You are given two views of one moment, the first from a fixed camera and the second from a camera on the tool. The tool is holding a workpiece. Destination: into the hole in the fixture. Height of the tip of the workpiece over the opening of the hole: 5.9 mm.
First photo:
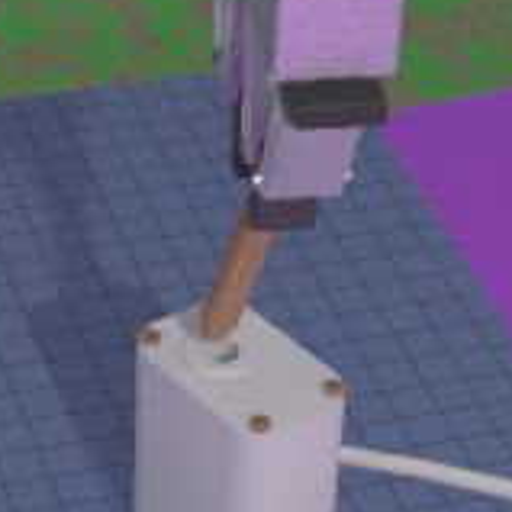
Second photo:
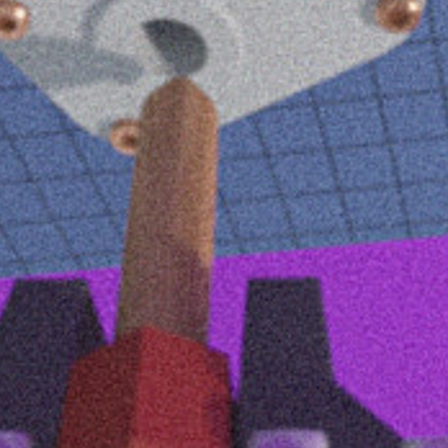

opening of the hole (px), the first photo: [220, 349]
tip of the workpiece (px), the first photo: [211, 336]
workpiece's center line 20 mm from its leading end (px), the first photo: [235, 278]
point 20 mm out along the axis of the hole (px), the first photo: [223, 287]
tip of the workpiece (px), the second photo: [181, 94]
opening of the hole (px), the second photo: [169, 48]
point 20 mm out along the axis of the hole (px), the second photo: [153, 158]
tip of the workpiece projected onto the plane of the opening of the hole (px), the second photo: [185, 64]
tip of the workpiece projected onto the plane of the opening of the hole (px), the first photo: [211, 354]
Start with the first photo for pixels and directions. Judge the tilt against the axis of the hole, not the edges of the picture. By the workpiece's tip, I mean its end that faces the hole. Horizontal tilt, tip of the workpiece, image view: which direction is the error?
Left
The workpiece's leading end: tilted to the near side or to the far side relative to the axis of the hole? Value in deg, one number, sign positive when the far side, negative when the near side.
2
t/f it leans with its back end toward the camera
true
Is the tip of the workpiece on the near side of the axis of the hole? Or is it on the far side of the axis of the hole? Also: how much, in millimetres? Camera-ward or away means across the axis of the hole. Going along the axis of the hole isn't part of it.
2.3 mm to the near side
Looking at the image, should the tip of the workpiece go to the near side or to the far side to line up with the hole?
far side
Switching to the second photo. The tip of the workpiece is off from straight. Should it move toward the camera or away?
toward
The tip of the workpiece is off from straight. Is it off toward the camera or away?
away
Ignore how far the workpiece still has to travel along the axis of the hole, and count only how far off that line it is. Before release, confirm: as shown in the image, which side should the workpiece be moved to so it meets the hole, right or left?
Left
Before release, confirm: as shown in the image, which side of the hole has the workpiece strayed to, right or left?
Right
